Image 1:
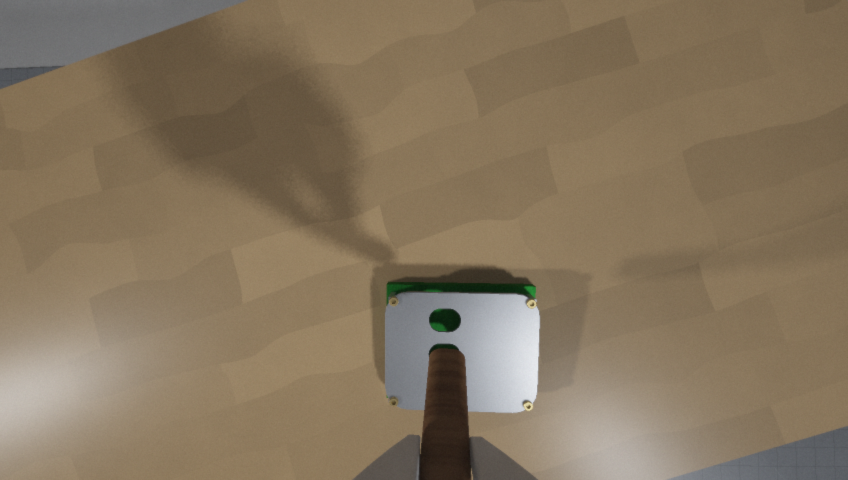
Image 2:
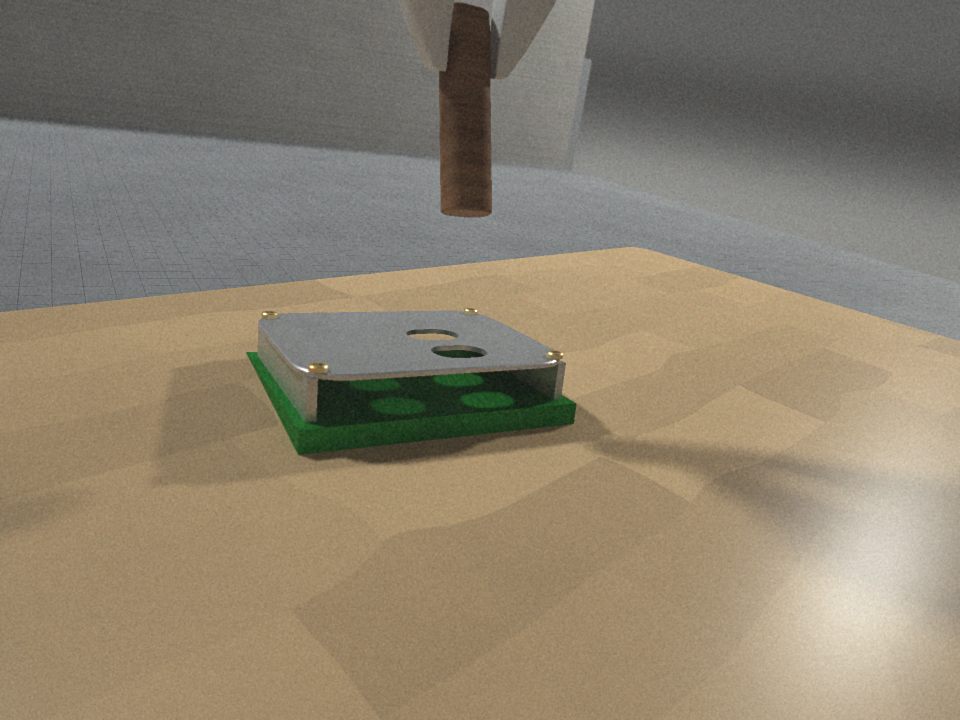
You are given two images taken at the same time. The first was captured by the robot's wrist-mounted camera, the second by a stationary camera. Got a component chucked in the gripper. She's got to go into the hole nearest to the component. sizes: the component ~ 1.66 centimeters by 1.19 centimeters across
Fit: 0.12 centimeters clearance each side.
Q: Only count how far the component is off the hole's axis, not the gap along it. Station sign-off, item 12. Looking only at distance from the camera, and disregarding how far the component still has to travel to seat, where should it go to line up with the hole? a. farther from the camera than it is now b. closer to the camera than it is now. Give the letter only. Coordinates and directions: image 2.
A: b
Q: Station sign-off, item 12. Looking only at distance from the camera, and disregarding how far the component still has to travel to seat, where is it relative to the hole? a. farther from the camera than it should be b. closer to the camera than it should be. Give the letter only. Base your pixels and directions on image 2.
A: a
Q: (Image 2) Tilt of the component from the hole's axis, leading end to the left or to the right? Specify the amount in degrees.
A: 6 degrees right
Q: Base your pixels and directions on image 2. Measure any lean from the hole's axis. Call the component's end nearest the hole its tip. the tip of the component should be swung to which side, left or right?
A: left
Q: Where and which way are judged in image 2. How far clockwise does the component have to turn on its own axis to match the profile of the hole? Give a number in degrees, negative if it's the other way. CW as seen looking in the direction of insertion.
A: 0
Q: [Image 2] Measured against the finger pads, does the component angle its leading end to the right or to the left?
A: Left
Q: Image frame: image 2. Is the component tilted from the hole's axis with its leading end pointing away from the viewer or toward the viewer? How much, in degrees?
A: 16 degrees toward
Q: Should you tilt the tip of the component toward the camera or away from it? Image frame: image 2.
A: away
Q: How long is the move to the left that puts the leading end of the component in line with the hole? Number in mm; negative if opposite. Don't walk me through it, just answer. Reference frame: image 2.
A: -1.8
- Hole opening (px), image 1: (444, 320)
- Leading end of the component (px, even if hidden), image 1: (447, 358)
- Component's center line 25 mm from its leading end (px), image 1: (446, 403)
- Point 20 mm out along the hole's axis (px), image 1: (445, 332)
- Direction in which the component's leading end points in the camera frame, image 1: [0.08, -0.37, 0.92]
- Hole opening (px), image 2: (459, 351)
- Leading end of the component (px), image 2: (466, 213)
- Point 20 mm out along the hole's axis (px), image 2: (465, 290)
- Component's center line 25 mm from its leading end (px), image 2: (465, 133)
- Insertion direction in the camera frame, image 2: [-0.10, 0.96, 0.28]
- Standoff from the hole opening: 43.7 mm
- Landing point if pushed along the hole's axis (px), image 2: (454, 348)
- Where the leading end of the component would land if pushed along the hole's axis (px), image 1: (445, 326)
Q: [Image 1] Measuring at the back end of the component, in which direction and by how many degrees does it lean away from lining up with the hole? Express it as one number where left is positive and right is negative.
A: +3°
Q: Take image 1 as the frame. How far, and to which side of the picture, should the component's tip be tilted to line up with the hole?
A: 3° to the left
